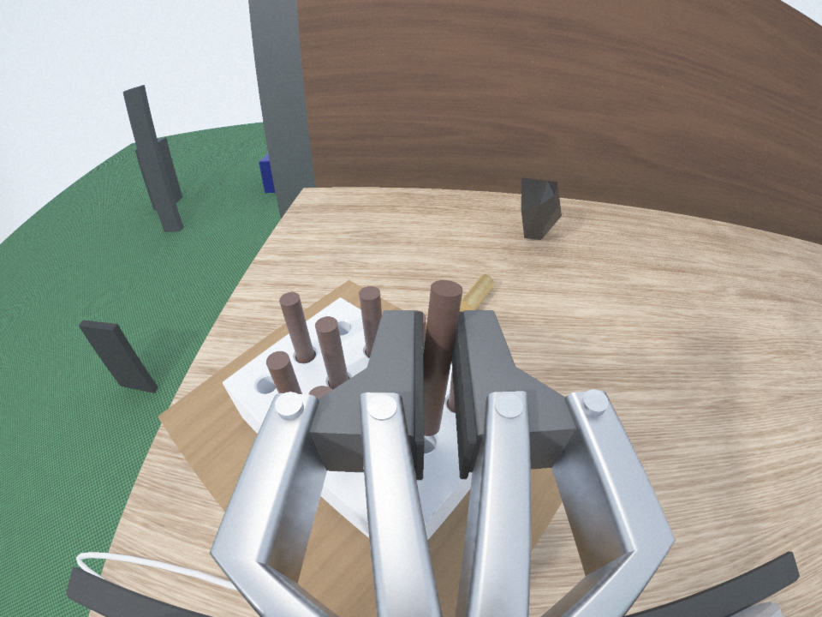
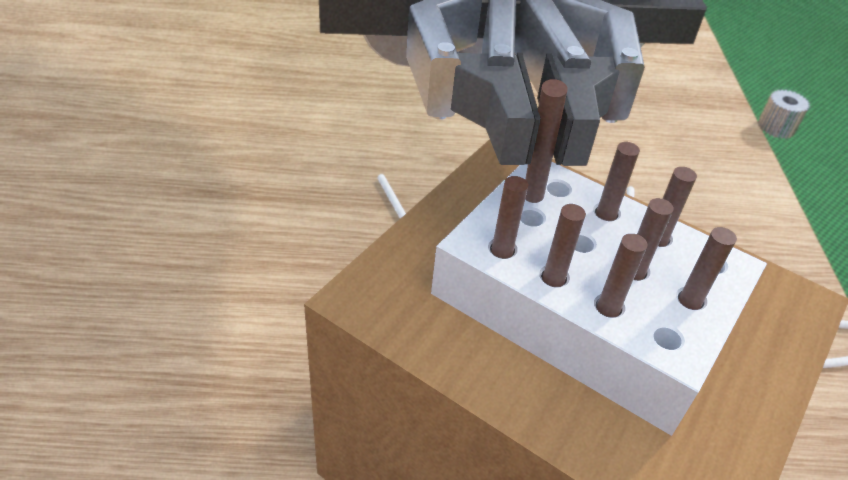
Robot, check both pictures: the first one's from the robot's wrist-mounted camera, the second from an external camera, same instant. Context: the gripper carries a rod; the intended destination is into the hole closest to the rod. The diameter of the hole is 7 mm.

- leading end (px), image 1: (427, 426)
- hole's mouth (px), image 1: (423, 441)
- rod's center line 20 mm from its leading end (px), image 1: (436, 367)
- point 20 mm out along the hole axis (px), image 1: (424, 398)
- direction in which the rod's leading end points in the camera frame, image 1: [-0.07, 0.83, 0.55]
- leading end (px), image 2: (533, 194)
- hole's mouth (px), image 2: (531, 216)
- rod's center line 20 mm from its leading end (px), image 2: (543, 146)
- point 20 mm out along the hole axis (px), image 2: (544, 163)
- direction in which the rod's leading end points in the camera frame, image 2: [0.00, 0.58, 0.82]
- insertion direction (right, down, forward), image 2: [-0.06, 0.70, 0.72]
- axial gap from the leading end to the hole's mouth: 0.0083 m
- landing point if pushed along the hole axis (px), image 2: (528, 215)
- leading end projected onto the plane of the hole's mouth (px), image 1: (427, 442)
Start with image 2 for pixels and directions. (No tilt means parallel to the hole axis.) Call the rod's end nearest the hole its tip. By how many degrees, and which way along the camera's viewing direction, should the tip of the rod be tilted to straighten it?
9.5° toward the camera
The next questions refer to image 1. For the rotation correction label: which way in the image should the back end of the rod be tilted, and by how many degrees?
Left, 3.8°
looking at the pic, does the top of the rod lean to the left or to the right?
right
